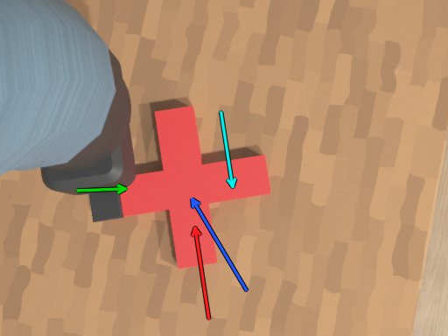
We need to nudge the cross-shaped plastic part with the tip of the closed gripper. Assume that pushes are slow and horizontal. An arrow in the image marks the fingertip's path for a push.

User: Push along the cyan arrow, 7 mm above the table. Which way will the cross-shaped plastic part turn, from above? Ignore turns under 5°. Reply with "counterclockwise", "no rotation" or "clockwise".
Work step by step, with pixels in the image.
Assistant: The push goes from (221, 112) to (232, 186).
In the image, it goes mostly down.
The center of mass is at (186, 187).
The push's line passes right of the center of mass.
Pushing down, right of the center of mass, turns it clockwise.
Answer: clockwise
